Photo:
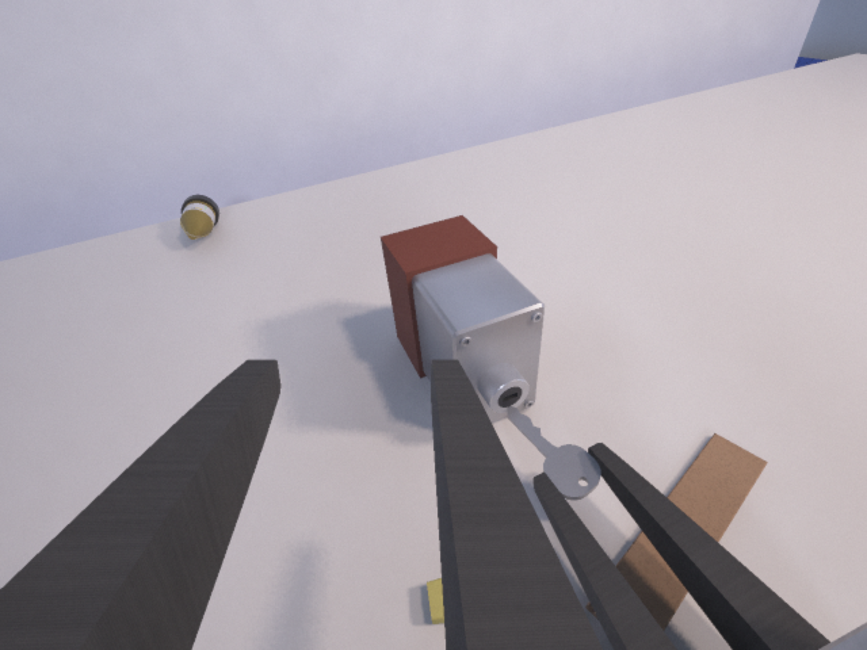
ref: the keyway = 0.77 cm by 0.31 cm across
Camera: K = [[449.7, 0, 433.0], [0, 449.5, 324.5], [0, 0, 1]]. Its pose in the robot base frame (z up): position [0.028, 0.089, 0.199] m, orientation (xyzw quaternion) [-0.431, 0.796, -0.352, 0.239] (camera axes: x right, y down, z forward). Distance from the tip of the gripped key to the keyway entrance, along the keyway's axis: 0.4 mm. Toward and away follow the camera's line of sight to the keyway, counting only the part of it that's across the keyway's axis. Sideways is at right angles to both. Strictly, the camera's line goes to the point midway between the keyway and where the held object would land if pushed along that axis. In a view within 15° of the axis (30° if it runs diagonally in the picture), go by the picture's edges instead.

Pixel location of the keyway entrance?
x=510, y=397

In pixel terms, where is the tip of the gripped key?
x=509, y=408

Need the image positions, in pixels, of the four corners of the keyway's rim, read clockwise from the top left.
x=502, y=397, x=517, y=392, x=517, y=396, x=502, y=402

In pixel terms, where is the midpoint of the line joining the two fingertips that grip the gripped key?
x=566, y=463

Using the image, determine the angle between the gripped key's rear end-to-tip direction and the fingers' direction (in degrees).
11°

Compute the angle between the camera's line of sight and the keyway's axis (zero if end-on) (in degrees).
56°

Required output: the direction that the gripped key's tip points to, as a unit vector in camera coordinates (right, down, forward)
[-0.55, -0.55, 0.63]

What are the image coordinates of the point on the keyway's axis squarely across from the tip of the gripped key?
x=510, y=397

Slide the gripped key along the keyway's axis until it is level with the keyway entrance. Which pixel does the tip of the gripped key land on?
x=508, y=407

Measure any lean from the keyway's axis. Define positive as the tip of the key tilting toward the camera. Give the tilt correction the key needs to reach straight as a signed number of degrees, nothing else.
-7

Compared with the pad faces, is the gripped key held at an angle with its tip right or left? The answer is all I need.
Left

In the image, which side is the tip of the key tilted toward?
Left

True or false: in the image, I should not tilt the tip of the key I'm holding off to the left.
True

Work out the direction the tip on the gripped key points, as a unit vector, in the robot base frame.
[1.00, 0.04, 0.06]

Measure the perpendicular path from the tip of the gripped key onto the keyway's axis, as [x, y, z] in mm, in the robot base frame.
[-0.1, -0.6, 7.3]

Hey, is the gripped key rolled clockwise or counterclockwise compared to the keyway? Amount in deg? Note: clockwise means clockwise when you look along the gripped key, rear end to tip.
Can't tell exactly from this view: somewhere between 16° clockwise and 21° counterclockwise. I'd look again from closer, or from another side.

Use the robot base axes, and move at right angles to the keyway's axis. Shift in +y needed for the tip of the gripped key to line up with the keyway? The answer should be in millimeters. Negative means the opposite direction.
-0.6

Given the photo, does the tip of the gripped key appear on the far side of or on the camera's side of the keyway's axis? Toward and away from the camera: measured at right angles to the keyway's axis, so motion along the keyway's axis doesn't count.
Far side
